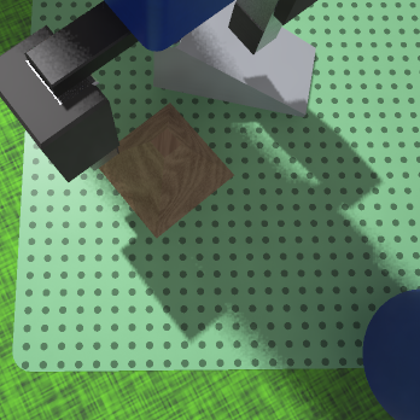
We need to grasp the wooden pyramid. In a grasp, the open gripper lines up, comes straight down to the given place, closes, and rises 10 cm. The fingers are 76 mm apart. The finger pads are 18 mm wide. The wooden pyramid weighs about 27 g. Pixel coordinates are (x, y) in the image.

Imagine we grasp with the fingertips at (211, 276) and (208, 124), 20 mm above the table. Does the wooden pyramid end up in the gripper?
No.
